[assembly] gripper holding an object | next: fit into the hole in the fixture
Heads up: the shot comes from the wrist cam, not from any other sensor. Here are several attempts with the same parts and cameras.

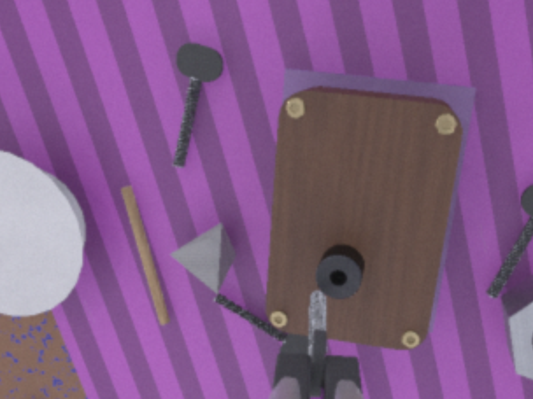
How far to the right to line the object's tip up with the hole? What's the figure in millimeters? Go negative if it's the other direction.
4
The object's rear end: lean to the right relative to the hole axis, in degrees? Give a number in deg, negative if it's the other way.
8
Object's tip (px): (317, 297)
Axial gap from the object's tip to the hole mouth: 3 mm

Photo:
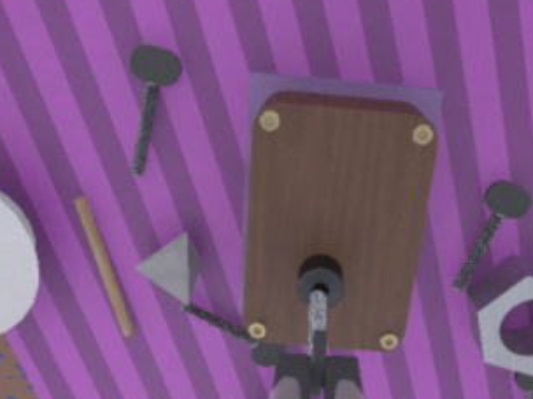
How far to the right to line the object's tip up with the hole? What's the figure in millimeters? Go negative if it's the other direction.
1
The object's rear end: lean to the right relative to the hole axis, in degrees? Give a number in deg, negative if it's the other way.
0
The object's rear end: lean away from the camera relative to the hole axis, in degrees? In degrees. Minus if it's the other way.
-3
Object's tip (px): (317, 297)
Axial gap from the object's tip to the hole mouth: 1 mm

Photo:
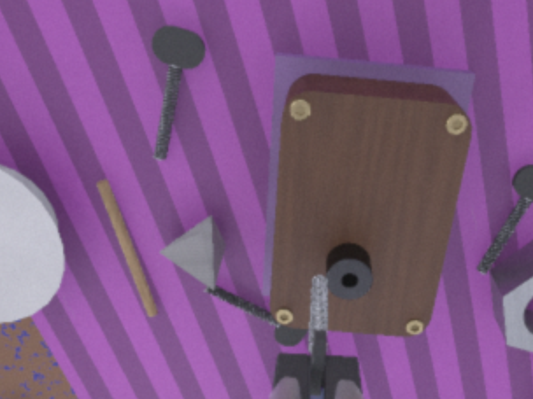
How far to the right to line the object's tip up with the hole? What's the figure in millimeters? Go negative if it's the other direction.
9
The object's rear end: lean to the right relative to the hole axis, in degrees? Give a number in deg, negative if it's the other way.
0
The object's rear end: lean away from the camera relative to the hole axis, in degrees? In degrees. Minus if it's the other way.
0
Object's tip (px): (319, 281)
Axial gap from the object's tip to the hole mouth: 2 mm
